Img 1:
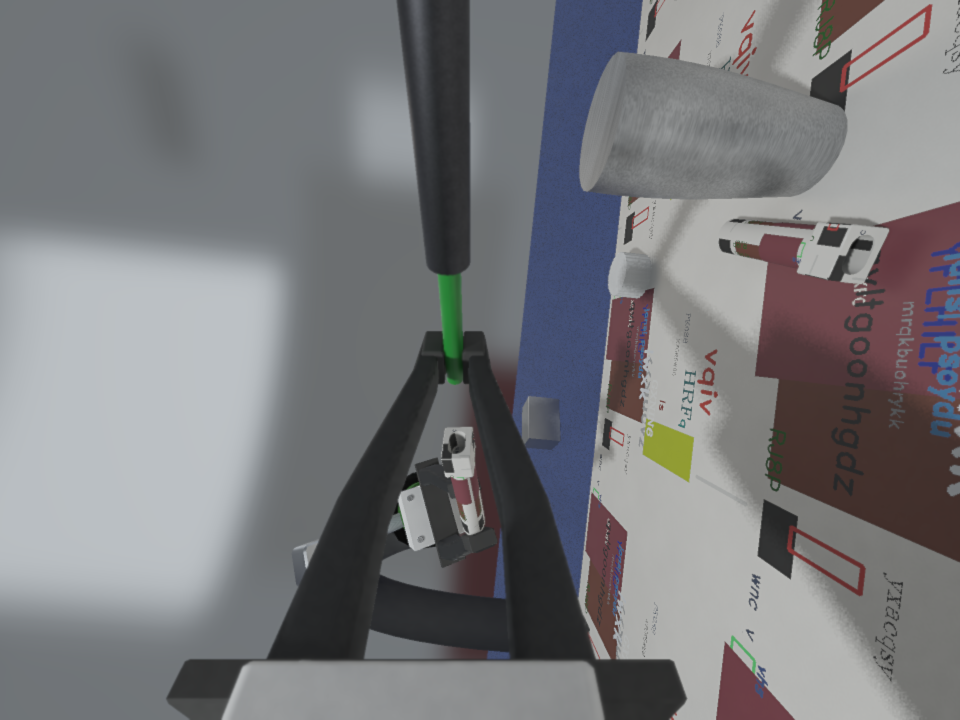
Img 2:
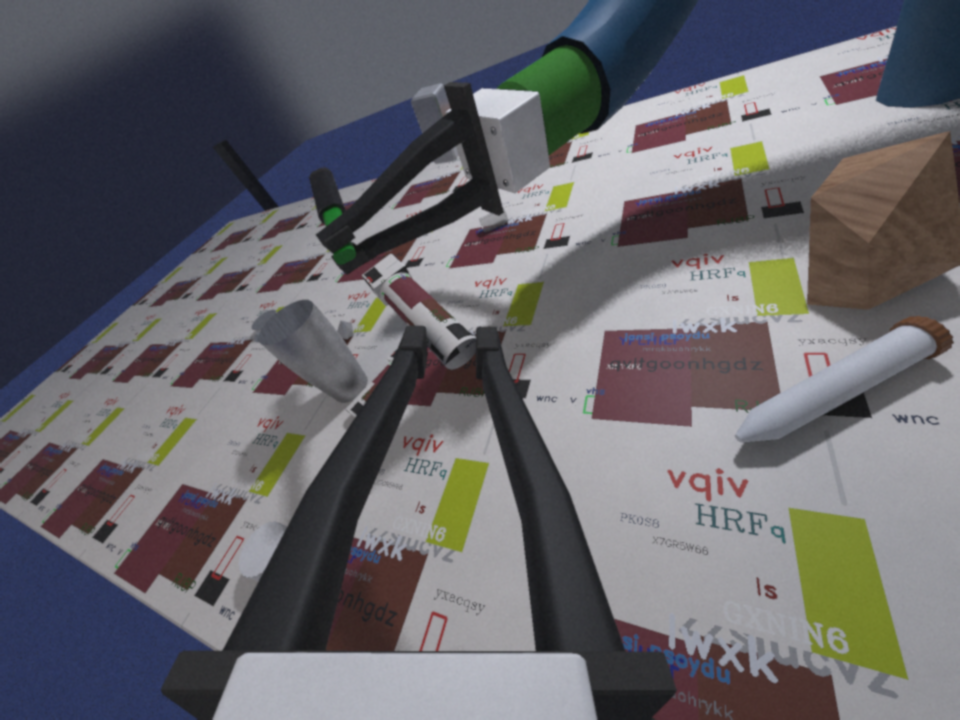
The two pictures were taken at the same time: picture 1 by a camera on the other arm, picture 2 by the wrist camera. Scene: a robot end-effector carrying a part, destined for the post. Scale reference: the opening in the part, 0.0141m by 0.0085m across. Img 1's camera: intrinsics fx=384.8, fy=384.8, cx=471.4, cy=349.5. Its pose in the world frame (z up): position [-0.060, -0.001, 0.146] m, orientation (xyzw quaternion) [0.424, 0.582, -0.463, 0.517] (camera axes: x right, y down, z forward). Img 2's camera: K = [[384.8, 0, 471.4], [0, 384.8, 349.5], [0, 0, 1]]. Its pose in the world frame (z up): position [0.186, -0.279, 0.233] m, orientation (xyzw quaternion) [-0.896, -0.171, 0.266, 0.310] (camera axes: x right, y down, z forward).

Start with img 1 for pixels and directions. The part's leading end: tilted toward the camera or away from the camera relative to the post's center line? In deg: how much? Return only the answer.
Away, 14.0 degrees
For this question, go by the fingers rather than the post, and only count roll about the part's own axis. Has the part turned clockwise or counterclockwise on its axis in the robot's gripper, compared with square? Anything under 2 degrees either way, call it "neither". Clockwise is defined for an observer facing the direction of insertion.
Counterclockwise
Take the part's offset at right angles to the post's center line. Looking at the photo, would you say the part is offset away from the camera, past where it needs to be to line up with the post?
No
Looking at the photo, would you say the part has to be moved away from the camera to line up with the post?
Yes
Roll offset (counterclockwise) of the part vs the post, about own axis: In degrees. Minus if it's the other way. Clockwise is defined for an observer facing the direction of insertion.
2.4
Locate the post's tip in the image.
[455, 372]
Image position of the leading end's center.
[457, 442]
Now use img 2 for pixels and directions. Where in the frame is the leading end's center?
[382, 273]
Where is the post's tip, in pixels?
[344, 256]
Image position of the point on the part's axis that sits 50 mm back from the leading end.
[432, 324]
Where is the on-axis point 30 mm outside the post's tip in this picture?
[352, 282]
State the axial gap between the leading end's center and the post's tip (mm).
35 mm
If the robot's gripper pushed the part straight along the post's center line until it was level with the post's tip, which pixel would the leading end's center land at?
[370, 244]
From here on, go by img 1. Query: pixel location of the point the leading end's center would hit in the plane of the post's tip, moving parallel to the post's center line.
[454, 404]
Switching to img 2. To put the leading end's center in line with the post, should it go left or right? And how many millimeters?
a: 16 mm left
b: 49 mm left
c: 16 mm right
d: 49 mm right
a
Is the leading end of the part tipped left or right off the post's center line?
Left
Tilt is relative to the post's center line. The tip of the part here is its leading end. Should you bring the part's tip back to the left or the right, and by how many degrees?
The right, 14.5°
